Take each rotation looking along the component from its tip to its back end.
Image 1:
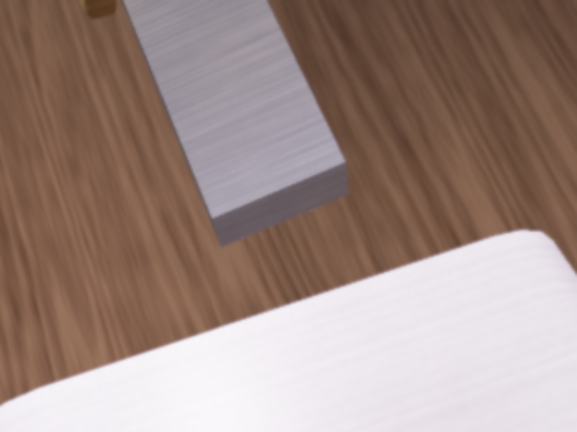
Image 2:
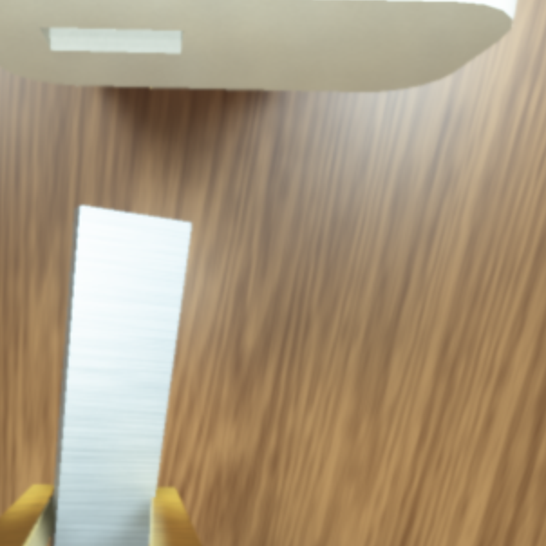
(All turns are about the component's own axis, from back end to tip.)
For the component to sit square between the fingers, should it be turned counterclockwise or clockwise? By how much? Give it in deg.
clockwise, 15.7°

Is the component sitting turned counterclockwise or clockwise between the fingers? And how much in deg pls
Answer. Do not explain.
counterclockwise, 15.7°
